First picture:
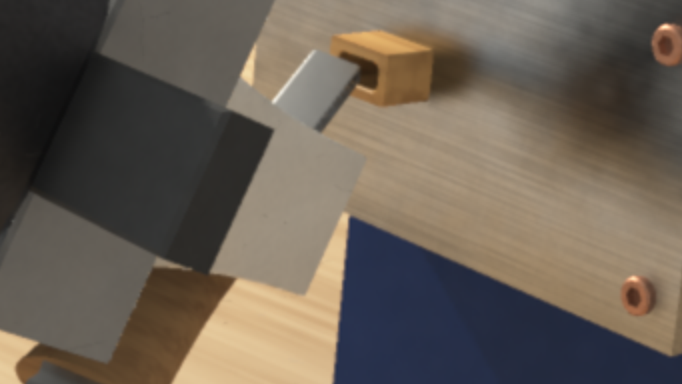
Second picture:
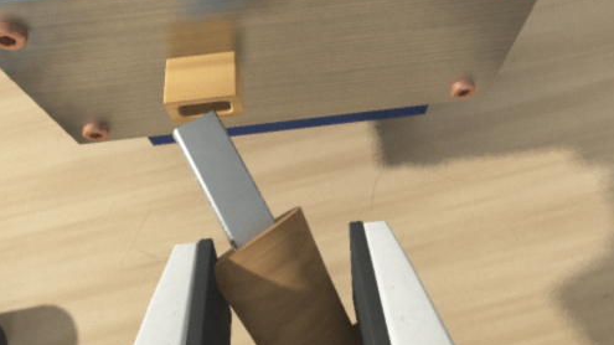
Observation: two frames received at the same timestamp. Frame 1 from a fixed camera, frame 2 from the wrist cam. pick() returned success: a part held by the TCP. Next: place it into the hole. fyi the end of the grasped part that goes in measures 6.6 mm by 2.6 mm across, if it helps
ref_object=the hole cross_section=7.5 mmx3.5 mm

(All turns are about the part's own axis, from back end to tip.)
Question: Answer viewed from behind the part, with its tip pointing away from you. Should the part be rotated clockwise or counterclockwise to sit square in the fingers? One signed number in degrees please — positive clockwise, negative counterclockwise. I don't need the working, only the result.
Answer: -23

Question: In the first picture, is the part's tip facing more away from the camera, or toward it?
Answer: away
